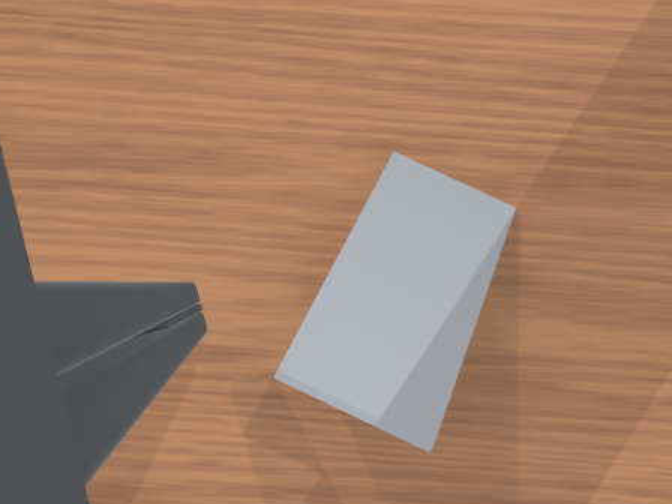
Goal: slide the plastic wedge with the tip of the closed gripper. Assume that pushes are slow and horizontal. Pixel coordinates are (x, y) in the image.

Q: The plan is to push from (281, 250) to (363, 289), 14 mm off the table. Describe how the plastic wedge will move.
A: It slides along with almost no turn.
